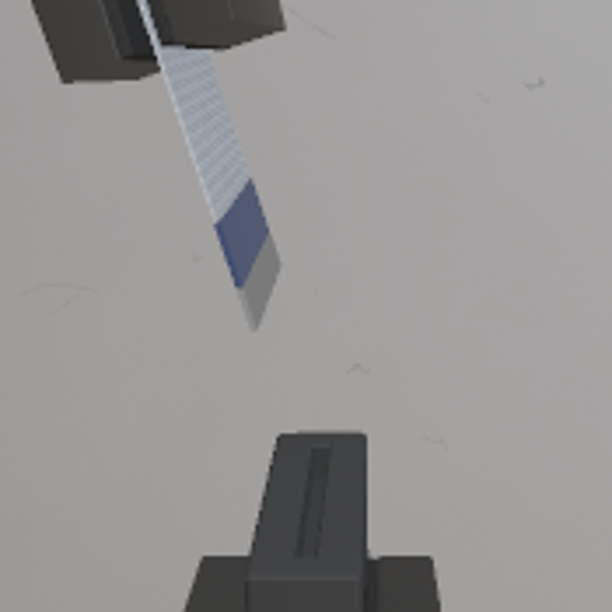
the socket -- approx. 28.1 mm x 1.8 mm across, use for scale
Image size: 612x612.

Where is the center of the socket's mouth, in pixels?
(313, 494)
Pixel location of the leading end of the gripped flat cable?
(268, 295)
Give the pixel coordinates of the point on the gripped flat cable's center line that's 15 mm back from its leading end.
(217, 148)
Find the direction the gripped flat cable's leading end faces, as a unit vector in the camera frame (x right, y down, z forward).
[0.29, 0.85, 0.44]
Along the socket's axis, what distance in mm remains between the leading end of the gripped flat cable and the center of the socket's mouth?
18.9 mm
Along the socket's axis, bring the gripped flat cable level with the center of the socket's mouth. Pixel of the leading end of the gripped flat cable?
(274, 477)
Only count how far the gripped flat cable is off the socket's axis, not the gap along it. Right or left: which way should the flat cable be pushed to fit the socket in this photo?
It should be pushed to the right.
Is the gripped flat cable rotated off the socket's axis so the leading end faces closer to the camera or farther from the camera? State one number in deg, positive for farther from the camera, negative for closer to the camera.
-2
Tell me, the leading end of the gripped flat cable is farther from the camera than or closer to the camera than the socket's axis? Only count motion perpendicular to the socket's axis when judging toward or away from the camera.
Farther
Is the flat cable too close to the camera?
No.
